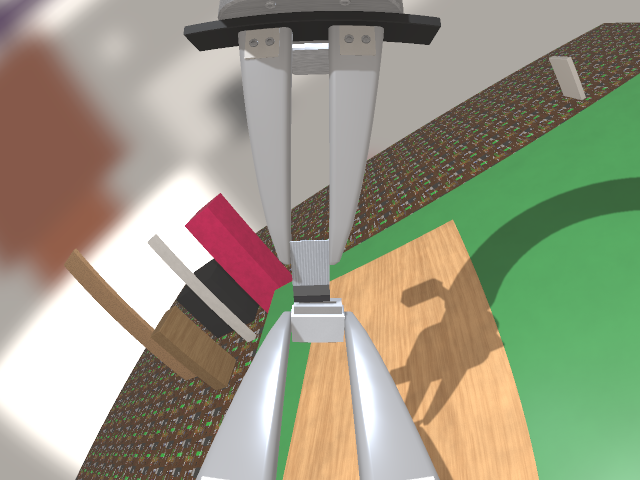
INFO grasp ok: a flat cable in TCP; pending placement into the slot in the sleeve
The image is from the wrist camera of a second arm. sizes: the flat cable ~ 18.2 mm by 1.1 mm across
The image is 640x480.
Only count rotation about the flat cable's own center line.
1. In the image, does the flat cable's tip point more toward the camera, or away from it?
away
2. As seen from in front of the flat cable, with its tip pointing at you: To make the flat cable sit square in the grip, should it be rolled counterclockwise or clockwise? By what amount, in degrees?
4.4 deg counterclockwise
